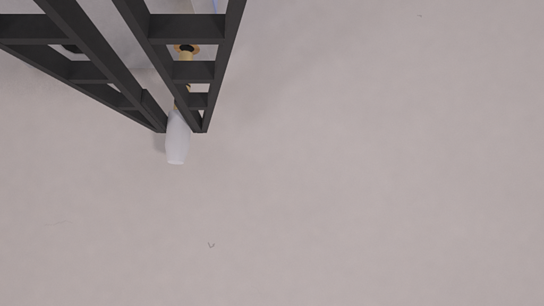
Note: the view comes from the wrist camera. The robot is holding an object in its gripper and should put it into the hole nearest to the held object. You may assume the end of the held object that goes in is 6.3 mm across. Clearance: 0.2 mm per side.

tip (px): (186, 52)
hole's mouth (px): (186, 48)
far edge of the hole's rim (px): (186, 52)
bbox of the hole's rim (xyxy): [179, 44, 194, 52]
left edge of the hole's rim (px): (179, 47)
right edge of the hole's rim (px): (194, 49)
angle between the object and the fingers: 90 deg
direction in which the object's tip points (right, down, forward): [0.02, -0.96, 0.28]
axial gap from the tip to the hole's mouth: 2 mm
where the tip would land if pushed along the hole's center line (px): (186, 48)
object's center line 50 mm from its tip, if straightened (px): (178, 158)
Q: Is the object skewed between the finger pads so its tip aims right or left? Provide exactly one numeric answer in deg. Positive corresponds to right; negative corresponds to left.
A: 1
